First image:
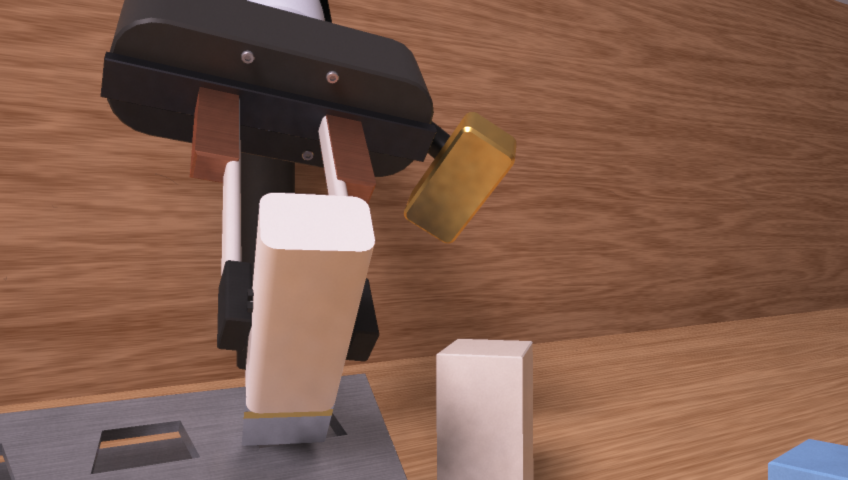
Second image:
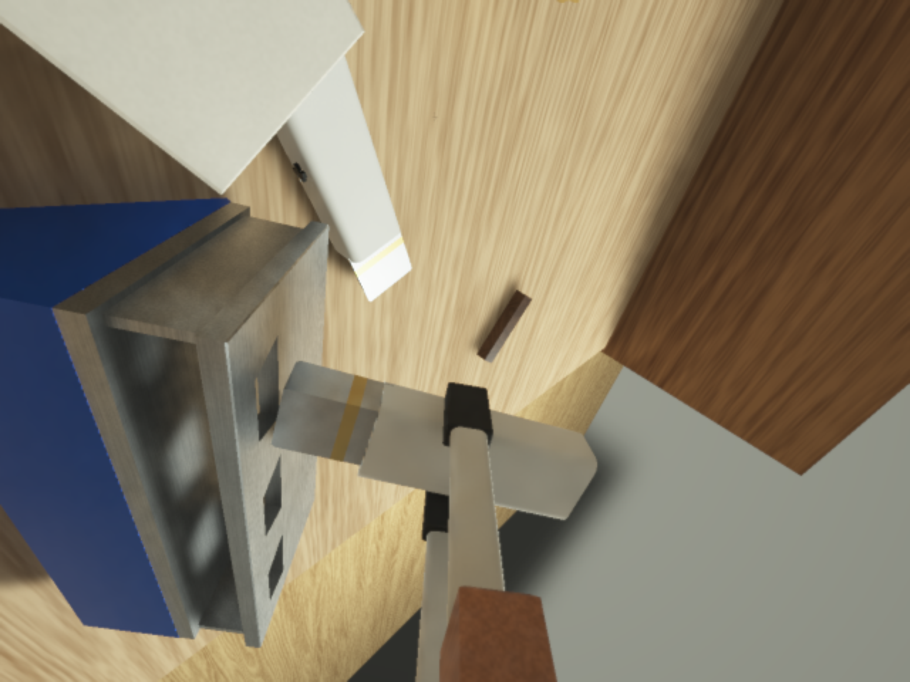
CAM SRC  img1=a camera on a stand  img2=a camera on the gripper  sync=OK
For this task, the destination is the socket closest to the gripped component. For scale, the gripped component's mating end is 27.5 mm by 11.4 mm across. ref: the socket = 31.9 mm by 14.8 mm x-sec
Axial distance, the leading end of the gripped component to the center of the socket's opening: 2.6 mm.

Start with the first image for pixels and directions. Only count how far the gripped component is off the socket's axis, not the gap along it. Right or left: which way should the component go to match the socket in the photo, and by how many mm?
Right, 4.5 mm

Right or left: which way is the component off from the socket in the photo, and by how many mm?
Left, 4.5 mm

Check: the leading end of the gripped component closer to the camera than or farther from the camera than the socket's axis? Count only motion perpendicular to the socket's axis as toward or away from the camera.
closer

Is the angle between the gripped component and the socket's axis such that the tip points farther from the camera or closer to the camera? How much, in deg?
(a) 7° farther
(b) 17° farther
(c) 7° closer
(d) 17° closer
a

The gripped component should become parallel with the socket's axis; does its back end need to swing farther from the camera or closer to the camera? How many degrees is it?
farther, 7°

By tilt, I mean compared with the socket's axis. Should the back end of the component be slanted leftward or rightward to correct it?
It should be slanted rightward.

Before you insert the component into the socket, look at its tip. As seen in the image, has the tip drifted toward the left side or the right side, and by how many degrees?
The right side, 5 degrees

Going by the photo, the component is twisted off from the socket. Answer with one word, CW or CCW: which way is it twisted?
CW

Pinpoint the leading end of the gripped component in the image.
(283, 429)

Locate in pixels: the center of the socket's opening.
(299, 423)

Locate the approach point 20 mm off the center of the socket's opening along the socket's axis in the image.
(312, 388)

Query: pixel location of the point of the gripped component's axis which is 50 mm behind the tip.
(297, 341)

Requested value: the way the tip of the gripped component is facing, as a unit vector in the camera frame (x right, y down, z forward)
[-0.21, 0.69, 0.69]

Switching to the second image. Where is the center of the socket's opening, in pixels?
(268, 395)

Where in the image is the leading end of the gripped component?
(282, 406)

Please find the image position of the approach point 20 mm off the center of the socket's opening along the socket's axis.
(339, 408)

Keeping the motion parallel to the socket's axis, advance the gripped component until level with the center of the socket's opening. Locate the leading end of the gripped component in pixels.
(273, 405)

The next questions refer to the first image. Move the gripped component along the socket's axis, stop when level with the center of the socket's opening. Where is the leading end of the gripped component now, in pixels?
(281, 433)
